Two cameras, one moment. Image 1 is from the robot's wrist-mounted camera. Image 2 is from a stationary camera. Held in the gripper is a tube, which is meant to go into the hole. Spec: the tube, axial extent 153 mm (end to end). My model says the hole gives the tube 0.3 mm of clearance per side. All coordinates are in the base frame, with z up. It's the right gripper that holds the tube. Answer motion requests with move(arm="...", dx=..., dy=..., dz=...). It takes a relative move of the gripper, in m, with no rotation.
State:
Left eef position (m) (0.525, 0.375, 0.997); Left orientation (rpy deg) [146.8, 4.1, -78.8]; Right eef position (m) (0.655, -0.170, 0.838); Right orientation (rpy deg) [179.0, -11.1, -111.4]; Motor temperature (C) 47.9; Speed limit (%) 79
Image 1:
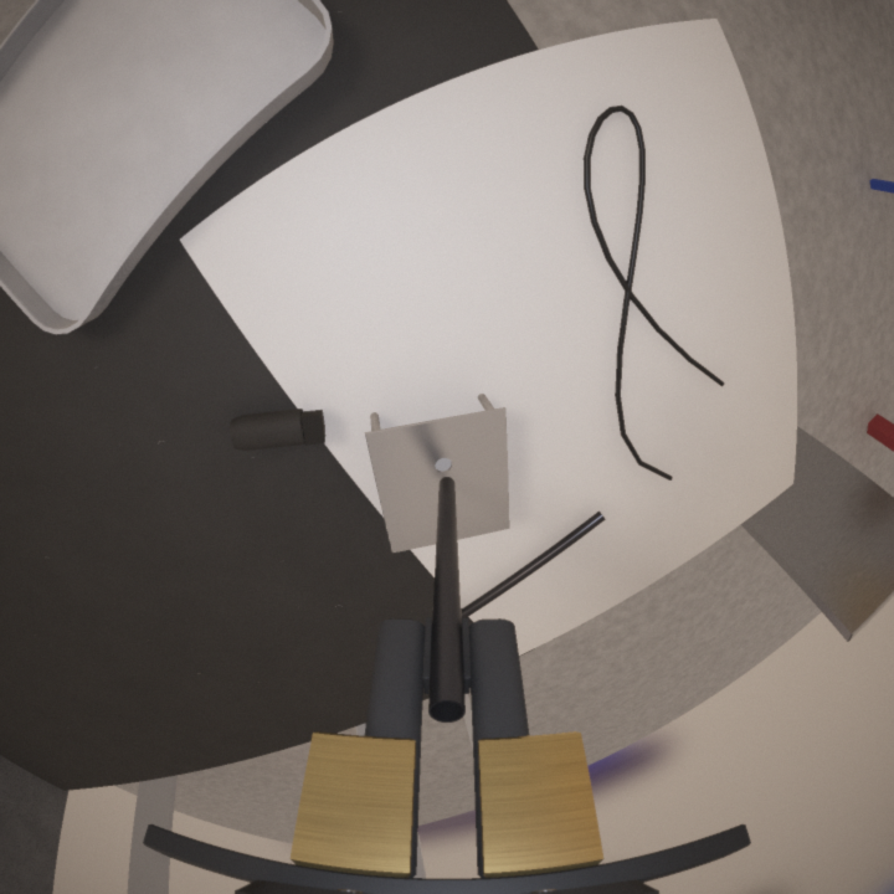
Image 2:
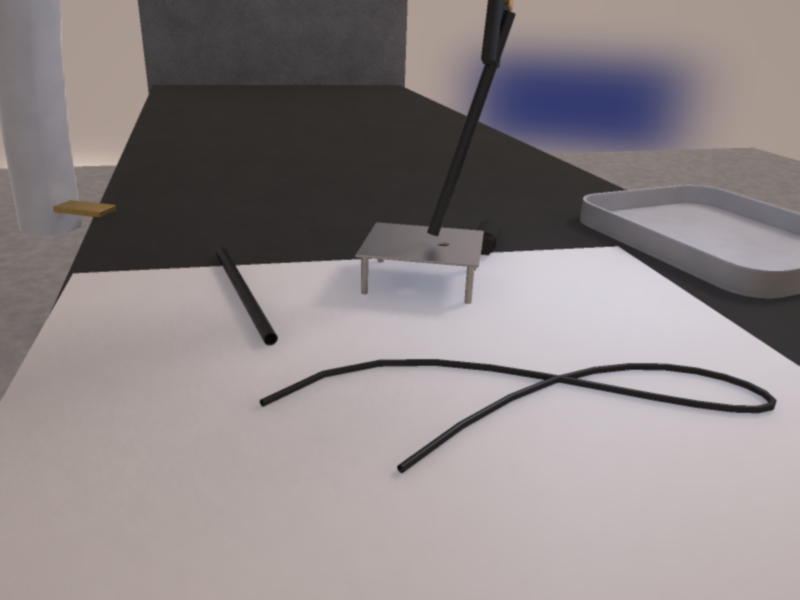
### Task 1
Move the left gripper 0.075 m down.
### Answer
move(arm="left", dx=0.000, dy=0.000, dz=-0.075)
